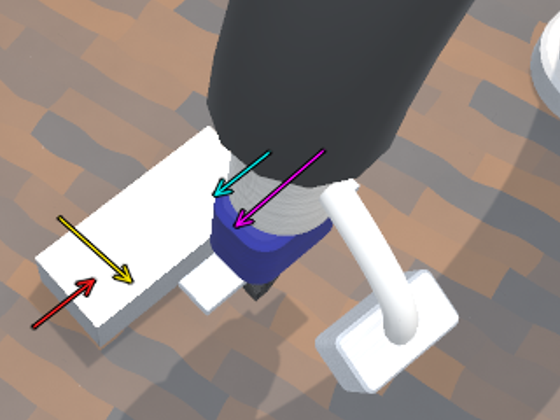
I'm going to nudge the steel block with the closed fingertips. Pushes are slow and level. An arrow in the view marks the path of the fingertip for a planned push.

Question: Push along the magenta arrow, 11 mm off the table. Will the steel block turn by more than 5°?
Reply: Yes
